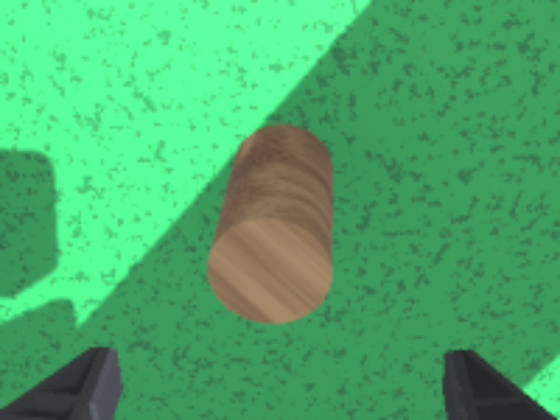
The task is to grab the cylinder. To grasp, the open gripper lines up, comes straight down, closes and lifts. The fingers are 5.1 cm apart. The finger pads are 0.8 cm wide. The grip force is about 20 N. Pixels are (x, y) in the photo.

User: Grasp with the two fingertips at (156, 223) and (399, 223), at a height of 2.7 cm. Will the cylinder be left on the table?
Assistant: No
